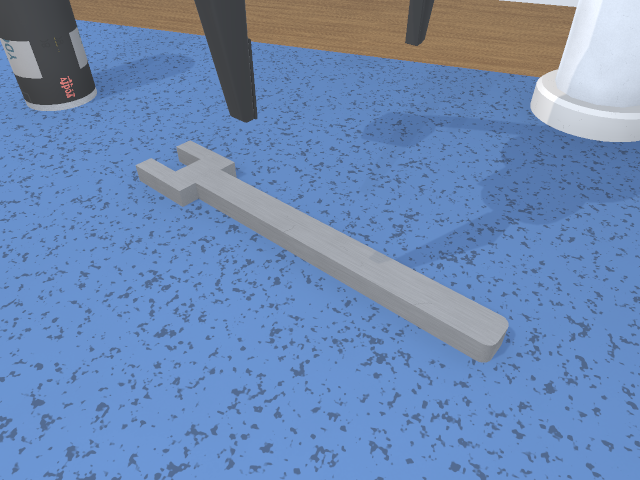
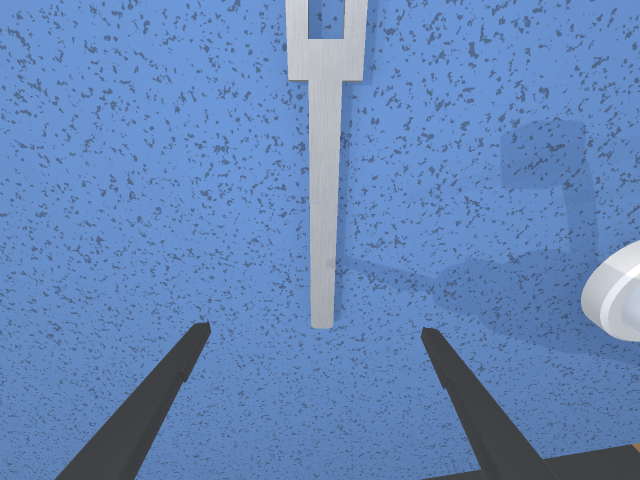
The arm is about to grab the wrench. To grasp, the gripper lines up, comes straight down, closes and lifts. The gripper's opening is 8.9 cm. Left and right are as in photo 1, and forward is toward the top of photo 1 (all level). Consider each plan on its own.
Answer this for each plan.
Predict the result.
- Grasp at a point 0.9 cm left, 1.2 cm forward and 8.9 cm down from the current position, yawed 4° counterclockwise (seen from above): It's held firmly, and lifts cleanly.
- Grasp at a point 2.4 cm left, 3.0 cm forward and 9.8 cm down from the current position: A finger hits the table on the way in.
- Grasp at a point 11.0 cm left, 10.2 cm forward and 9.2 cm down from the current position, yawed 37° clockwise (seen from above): A finger catches its edge, and pushes it aside.
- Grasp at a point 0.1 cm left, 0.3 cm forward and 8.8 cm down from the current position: It's held firmly, and lifts cleanly.
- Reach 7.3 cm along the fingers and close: The fingers miss it, and close on air.
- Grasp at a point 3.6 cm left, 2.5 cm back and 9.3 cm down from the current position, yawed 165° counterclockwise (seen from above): A finger hits the wrench on the way in.
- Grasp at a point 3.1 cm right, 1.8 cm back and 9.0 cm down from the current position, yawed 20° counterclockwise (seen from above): It swings in the fingers, since they grip too far from its center of mass.
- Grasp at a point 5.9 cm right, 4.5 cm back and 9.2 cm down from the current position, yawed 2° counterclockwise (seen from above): It swings in the fingers, since they grip too far from its center of mass.
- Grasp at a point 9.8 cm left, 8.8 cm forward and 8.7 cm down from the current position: It swings in the fingers, since they grip too far from its center of mass.
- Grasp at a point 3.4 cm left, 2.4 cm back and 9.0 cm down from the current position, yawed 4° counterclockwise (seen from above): A finger hits the wrench on the way in.
